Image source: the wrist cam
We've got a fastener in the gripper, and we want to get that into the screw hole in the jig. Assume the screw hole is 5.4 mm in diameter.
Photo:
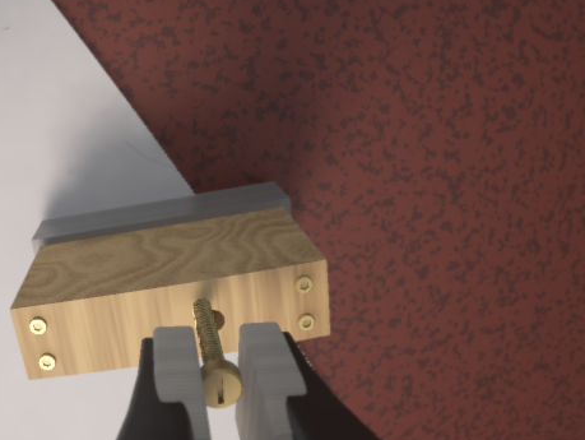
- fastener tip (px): (201, 306)
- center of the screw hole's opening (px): (212, 321)
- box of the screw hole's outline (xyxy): [200, 309, 224, 332]
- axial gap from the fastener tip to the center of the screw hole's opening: 0.11 cm
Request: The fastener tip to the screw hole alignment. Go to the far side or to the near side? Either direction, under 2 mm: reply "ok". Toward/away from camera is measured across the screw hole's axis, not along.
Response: far side
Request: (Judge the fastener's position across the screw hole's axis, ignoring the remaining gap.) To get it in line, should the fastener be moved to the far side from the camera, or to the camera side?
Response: To the far side from the camera, 4.5 mm.
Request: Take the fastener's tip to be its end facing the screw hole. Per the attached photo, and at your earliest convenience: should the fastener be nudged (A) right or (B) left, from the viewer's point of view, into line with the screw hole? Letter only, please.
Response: A
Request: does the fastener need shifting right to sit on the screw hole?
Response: yes
